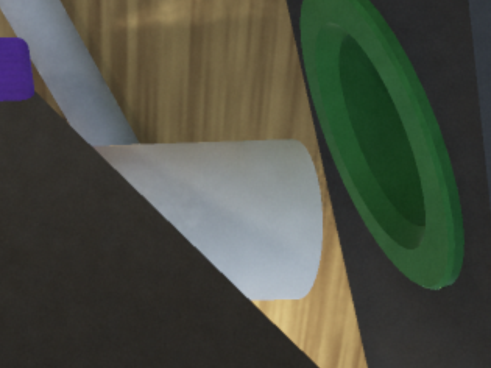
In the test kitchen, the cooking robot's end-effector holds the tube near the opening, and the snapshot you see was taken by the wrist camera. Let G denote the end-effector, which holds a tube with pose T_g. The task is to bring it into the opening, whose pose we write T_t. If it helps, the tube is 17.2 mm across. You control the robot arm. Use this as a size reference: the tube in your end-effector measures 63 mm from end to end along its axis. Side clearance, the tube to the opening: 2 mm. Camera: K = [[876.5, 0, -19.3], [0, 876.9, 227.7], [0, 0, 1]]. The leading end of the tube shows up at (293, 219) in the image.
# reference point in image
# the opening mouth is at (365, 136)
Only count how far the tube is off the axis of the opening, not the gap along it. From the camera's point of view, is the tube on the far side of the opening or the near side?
The far side

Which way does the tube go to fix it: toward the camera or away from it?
Toward the camera, 2 mm.

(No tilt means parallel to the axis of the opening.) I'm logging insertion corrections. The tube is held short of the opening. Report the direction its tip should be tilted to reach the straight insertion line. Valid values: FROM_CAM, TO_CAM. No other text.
TO_CAM

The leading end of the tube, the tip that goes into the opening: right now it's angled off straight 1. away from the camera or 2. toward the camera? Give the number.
1

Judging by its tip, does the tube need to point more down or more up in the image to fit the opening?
up
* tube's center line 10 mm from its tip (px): (200, 222)
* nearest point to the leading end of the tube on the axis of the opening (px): (277, 169)
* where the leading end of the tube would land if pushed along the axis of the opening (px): (379, 188)
